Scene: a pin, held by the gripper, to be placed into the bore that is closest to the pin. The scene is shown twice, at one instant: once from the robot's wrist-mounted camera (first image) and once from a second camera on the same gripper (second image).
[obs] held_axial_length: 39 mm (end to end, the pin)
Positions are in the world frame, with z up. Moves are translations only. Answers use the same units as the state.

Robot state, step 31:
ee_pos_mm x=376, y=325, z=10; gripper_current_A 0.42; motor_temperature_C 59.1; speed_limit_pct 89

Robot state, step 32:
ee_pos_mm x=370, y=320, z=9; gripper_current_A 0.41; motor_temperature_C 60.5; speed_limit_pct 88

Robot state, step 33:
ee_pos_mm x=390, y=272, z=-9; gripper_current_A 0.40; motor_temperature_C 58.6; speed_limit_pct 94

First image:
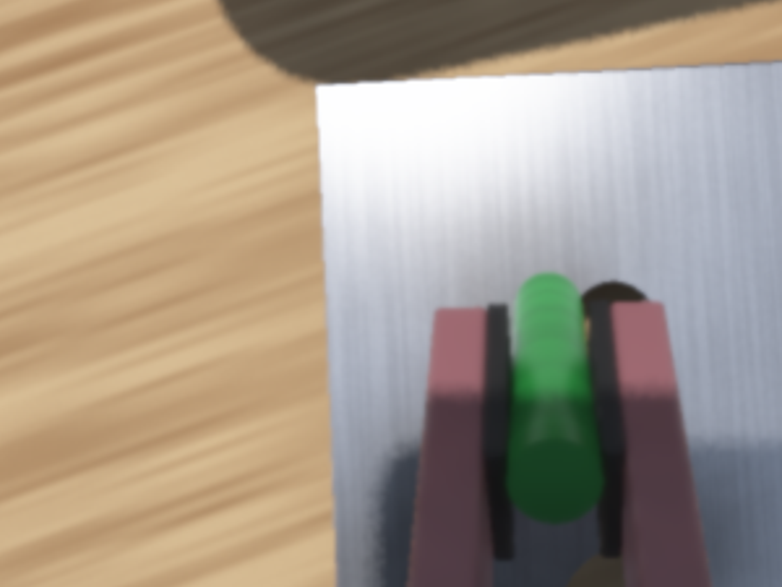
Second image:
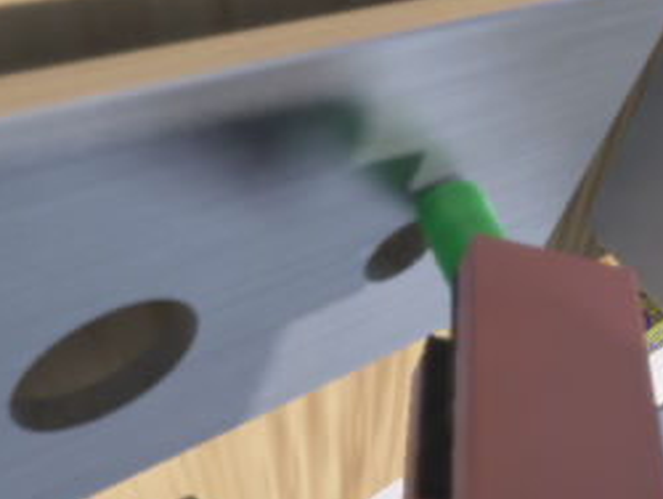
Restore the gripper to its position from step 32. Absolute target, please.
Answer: x=370, y=320, z=9
